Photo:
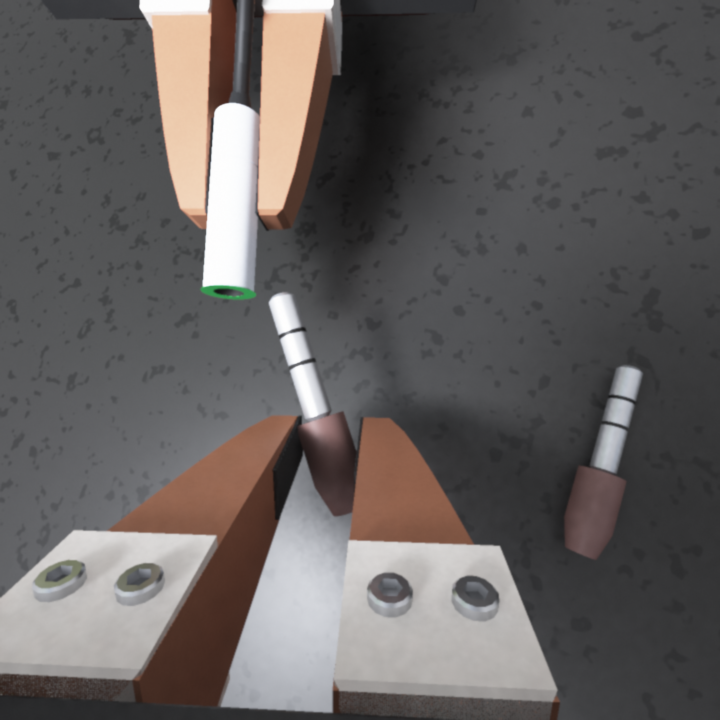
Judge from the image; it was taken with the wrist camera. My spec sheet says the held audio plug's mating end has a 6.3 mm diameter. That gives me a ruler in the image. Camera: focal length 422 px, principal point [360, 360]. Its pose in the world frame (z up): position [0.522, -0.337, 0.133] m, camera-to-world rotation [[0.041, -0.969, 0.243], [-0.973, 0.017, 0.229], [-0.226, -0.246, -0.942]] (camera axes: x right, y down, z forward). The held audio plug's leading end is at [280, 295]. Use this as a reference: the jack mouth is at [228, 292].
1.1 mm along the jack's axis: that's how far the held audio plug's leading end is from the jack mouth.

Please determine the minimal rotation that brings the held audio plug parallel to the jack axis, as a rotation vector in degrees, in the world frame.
[3, 5, -19]
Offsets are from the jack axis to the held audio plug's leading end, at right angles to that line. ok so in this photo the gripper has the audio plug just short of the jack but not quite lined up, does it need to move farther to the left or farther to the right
farther to the left
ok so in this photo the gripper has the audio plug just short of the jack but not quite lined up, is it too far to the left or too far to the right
too far to the right
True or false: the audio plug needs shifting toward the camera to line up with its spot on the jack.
False
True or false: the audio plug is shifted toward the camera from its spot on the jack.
True
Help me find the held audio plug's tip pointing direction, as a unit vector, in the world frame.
[0.93, 0.31, 0.21]
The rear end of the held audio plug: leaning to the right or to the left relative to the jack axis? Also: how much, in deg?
19° right
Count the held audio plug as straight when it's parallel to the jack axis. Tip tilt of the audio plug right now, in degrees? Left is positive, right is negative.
+19°
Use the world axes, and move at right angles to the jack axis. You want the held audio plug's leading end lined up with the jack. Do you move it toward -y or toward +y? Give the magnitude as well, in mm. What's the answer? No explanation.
13.0 mm +y
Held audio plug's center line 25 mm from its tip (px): [313, 397]
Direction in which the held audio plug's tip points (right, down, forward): [-0.31, -0.94, 0.10]
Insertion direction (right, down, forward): [0.02, -0.99, 0.12]
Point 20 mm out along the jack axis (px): [223, 375]
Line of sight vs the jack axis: 75°
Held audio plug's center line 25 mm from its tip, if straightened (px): [276, 403]
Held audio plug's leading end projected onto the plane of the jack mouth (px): [281, 291]
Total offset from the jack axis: 13.1 mm
